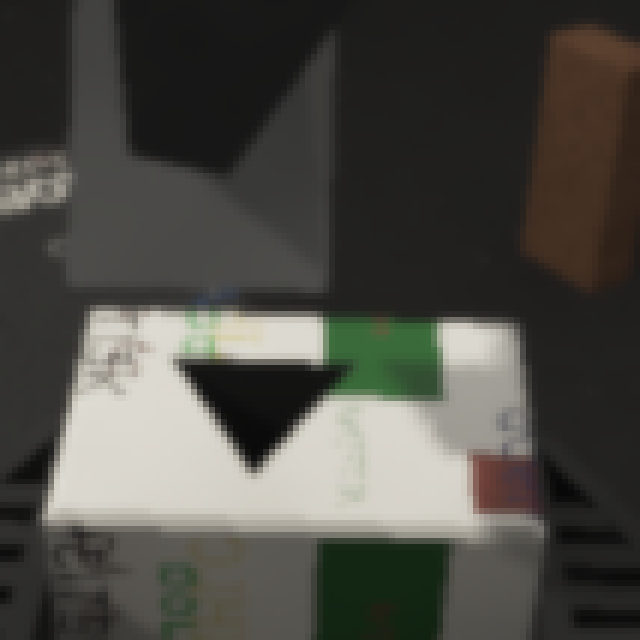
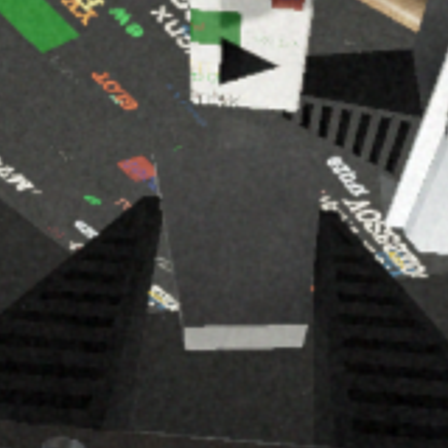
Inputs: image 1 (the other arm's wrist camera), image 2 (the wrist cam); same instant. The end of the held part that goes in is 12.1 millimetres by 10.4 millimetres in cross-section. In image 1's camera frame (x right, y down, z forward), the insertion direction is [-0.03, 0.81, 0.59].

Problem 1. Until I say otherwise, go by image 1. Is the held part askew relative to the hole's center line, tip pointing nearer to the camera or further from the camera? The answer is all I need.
Further

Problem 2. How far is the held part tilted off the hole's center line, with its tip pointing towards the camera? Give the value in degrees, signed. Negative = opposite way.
-6
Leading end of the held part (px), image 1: [220, 235]
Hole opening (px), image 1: [260, 395]
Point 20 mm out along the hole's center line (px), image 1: [262, 186]
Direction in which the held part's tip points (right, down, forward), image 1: [-0.01, 0.74, 0.67]
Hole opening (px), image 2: [240, 63]
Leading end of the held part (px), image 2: [236, 130]
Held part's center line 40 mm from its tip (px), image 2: [244, 324]
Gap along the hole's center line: 16 mm
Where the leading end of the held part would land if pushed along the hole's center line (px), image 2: [241, 73]
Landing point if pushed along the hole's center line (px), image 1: [222, 398]
